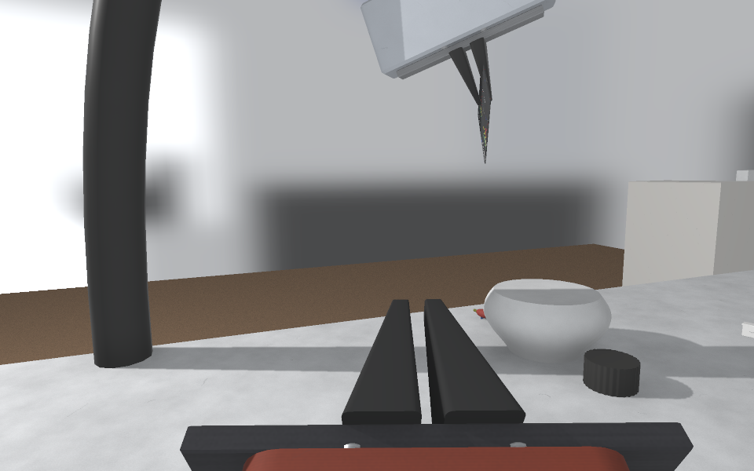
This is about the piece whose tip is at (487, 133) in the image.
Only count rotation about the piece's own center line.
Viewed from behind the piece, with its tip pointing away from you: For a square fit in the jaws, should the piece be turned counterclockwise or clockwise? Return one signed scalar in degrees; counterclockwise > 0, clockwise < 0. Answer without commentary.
-22
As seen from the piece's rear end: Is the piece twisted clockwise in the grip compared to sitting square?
No
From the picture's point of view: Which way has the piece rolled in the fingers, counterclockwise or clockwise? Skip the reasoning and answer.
Clockwise
